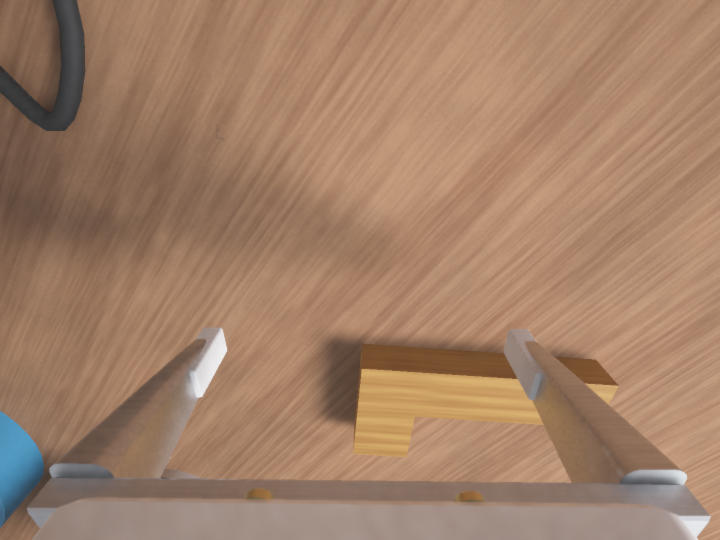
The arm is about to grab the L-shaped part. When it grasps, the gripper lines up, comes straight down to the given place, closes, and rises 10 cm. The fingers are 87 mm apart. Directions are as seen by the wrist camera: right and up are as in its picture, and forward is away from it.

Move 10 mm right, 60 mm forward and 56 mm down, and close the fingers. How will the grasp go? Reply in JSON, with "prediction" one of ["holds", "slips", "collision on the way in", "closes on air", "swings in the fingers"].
{"prediction": "holds"}
